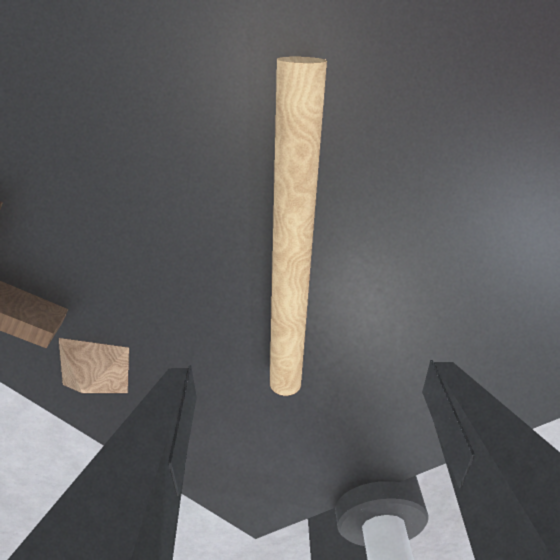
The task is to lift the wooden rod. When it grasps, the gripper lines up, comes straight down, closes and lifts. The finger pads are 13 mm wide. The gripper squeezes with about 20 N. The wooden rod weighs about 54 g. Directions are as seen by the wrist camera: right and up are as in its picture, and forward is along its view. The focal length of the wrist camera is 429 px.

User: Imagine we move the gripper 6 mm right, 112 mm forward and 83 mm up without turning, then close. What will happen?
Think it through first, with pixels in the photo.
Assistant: Open fingertips: (245, 181) and (367, 179)
Their height above the table: 7 mm
Way in: clear.
The fingers overlap it by 16 mm from their tips.
Width at the pads: 23 mm
Once gripped, the pads press on it head-on.
Weight: about 54 g
Center of mass: (291, 259), 47 mm horizontally from the middle of where it's gripped
The pads can hold that.
Answer: It's held firmly, and lifts cleanly.

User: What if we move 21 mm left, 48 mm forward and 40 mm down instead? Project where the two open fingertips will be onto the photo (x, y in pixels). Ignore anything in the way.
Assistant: (166, 452) and (333, 447)

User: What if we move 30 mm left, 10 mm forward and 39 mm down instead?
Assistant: (105, 498) and (320, 492)

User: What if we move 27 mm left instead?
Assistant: (99, 381) and (331, 376)
